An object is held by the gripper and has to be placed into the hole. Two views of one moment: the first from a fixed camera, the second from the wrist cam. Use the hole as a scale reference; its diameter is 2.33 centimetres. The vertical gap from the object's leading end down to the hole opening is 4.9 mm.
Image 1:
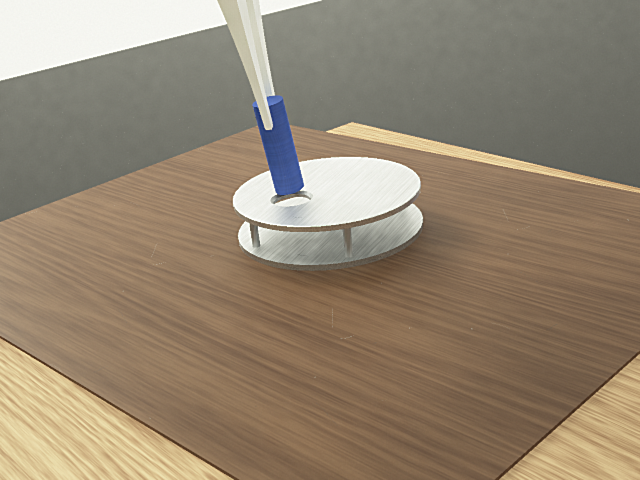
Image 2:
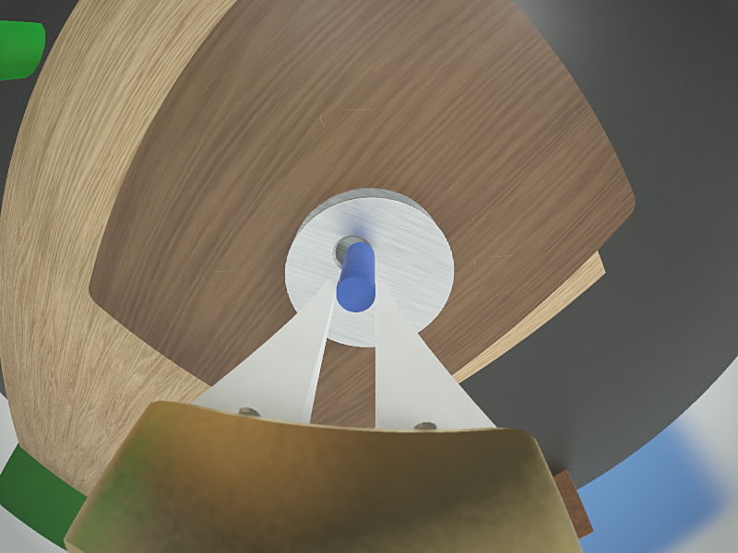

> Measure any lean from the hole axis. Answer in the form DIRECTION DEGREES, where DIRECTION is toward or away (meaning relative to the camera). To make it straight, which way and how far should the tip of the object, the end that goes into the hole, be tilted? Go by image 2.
toward 6
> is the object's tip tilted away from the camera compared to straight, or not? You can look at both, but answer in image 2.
yes
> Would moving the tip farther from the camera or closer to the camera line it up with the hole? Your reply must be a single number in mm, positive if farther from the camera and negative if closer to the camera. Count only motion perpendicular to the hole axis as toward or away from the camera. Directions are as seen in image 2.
+0.9
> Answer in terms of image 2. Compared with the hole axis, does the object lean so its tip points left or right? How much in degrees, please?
right, 3°
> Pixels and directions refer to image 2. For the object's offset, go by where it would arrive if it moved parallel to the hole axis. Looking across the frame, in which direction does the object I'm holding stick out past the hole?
To the right.
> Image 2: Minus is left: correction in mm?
-4.9 mm
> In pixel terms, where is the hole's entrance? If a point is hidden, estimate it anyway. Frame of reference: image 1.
x=291, y=198
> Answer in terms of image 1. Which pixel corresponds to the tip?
x=289, y=188
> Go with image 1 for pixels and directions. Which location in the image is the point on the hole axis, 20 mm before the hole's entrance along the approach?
x=287, y=167
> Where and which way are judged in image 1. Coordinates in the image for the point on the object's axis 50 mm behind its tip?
x=270, y=113
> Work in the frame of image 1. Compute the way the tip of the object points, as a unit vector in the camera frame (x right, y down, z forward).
[0.21, 0.87, 0.44]
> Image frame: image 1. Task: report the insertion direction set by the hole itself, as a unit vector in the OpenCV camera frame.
[0.10, 0.91, 0.40]
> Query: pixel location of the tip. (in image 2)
x=360, y=256
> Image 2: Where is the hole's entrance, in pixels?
x=352, y=254
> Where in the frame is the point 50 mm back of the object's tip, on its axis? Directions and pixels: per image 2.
x=356, y=288
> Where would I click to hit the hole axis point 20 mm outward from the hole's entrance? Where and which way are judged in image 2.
x=352, y=268
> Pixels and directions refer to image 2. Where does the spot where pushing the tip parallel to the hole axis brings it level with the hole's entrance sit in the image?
x=360, y=253
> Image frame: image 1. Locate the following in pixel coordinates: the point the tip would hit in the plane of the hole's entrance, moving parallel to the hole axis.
x=290, y=195
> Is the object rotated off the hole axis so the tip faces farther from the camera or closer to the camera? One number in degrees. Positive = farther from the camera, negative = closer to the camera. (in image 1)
+2
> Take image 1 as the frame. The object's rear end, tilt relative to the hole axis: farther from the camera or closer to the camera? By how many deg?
closer, 2°
